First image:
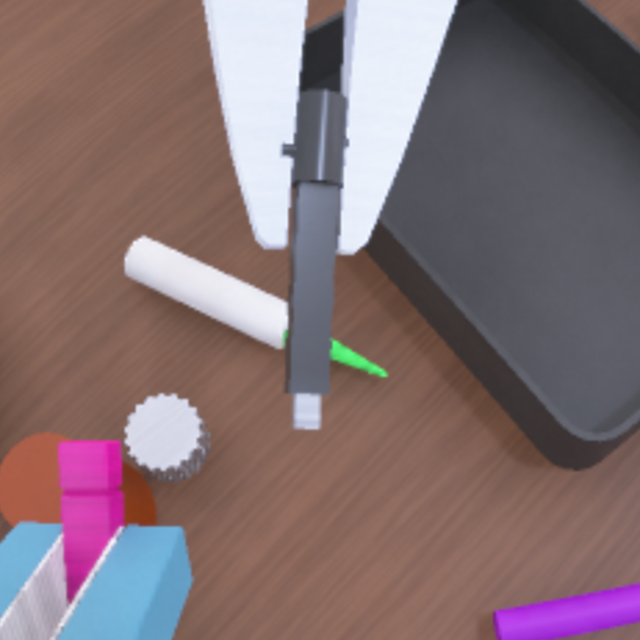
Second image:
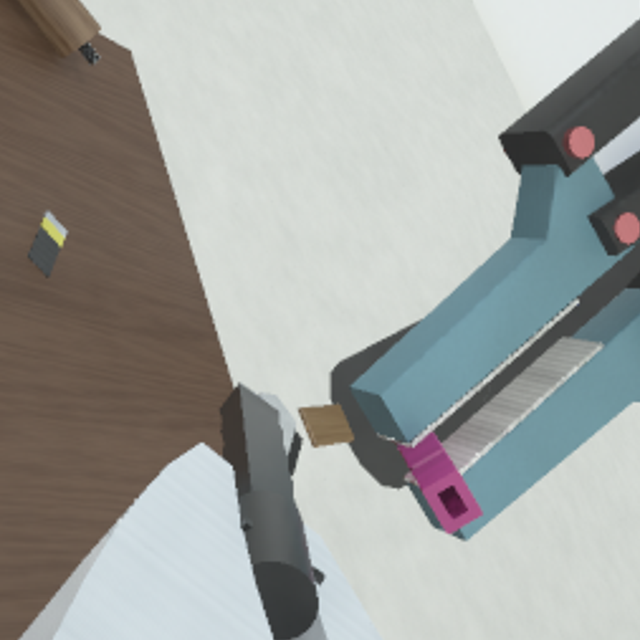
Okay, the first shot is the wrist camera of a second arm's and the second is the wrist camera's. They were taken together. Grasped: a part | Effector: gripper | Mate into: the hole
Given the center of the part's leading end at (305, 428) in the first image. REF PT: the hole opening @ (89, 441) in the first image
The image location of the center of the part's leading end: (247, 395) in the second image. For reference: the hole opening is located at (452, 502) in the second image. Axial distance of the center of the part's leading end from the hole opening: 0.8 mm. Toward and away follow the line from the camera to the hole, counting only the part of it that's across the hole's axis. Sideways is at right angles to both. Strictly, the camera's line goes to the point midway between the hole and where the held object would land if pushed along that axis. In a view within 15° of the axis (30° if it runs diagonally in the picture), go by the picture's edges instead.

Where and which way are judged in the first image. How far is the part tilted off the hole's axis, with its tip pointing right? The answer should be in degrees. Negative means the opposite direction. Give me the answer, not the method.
-2.6
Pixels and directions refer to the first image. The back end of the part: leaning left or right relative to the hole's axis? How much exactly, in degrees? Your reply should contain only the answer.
right, 2.6 deg
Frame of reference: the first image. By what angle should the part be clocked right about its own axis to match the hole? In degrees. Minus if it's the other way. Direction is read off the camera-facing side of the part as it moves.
-23.6
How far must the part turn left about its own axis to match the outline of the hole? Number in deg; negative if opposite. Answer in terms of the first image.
23.6
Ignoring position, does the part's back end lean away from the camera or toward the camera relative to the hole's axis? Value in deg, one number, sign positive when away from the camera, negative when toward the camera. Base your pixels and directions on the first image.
1.8
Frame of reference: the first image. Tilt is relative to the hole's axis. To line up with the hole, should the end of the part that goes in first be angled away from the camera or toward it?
away
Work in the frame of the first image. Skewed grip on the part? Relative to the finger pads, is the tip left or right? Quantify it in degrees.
0.0 deg
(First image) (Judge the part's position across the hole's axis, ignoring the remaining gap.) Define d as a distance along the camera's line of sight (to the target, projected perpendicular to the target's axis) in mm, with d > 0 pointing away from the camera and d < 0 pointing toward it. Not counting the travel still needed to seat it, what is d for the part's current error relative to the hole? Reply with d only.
6.4
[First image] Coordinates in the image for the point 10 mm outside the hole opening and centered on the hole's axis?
(88, 366)
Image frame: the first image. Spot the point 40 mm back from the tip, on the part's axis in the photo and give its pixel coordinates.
(317, 158)
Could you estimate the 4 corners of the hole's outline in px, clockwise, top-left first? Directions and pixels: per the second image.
(436, 494), (453, 484), (468, 510), (452, 520)
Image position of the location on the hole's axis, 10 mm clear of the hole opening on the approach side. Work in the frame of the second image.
(474, 539)
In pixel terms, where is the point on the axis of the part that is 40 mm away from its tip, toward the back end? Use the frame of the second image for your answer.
(267, 548)
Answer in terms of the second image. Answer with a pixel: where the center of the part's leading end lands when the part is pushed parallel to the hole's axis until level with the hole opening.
(246, 393)
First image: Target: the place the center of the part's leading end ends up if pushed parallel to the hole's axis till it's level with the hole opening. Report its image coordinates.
(305, 434)
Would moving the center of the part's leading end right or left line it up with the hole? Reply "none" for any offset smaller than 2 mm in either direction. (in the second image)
right
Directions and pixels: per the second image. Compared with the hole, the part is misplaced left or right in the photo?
Left
